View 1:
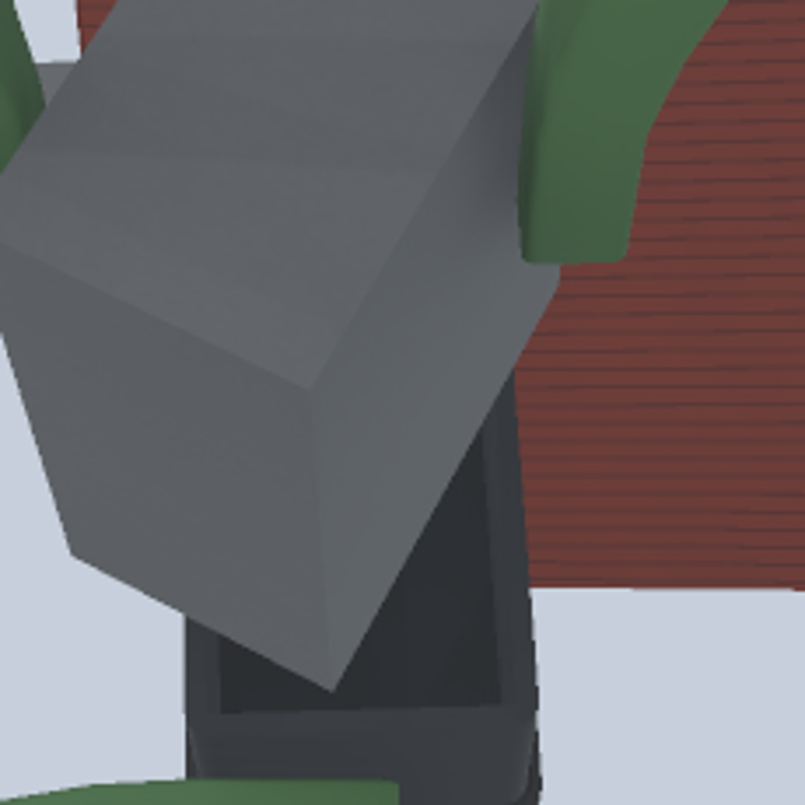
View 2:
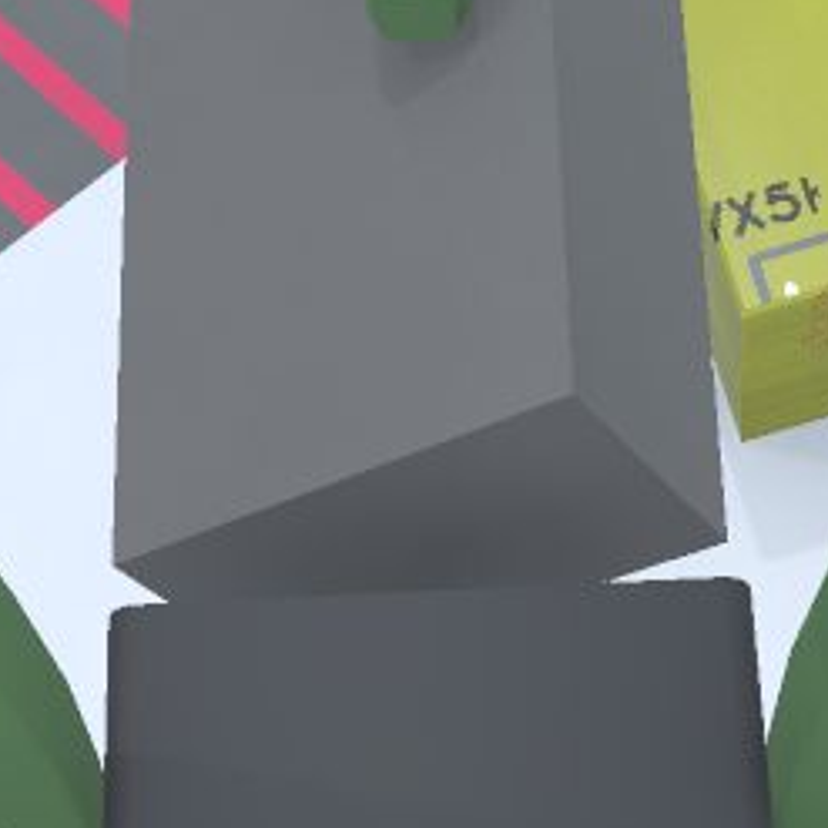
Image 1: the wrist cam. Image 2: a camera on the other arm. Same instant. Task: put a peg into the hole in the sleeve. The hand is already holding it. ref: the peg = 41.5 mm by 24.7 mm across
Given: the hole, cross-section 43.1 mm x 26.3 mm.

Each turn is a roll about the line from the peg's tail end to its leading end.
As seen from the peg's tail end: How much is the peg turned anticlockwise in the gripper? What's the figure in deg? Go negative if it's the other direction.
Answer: -30

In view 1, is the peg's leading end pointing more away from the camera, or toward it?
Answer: away

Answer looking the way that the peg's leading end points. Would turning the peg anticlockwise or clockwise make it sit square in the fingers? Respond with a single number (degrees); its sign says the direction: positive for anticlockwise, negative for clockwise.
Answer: 30

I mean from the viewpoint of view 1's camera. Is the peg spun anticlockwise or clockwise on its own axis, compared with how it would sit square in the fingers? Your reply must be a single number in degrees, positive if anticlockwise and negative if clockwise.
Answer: -30
